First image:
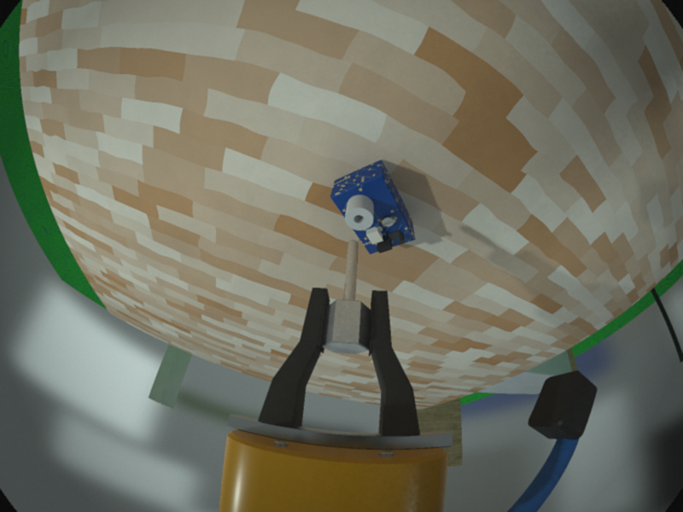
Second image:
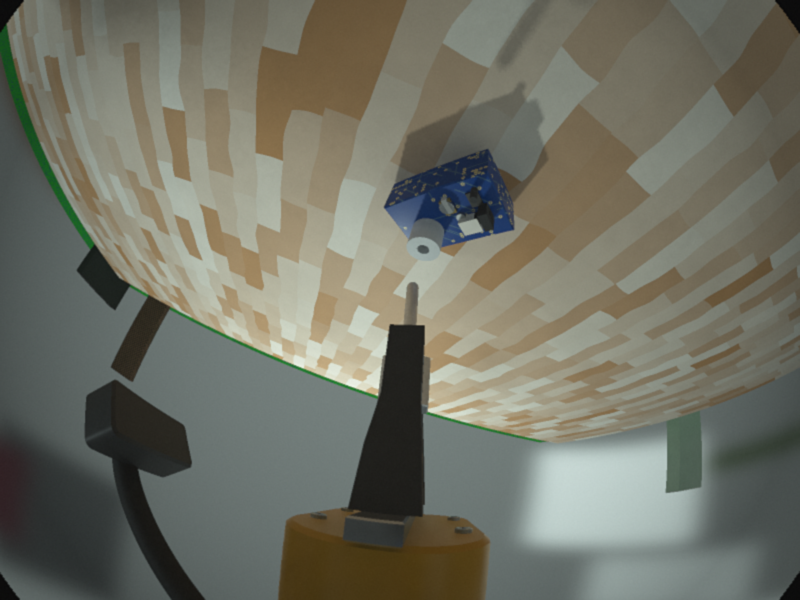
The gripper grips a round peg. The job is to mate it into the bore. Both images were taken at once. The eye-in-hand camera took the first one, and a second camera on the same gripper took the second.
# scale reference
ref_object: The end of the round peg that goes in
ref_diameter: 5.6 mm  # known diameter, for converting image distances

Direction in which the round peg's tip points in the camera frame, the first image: [0.08, -0.82, 0.57]
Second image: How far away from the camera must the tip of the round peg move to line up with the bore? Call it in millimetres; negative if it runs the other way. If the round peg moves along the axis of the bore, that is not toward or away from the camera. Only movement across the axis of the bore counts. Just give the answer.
-1.9
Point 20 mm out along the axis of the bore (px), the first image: (356, 241)
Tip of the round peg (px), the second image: (413, 283)
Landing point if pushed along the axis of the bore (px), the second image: (421, 251)
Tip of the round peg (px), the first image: (353, 240)
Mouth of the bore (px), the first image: (359, 219)
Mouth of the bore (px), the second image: (423, 249)
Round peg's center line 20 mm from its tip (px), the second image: (410, 320)
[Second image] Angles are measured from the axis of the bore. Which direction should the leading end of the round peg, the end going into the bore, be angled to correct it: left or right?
right
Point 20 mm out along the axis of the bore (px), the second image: (414, 280)
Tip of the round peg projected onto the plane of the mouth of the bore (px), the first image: (356, 218)
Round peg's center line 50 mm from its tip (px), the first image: (346, 330)
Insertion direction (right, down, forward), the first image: [0.11, -0.72, 0.69]
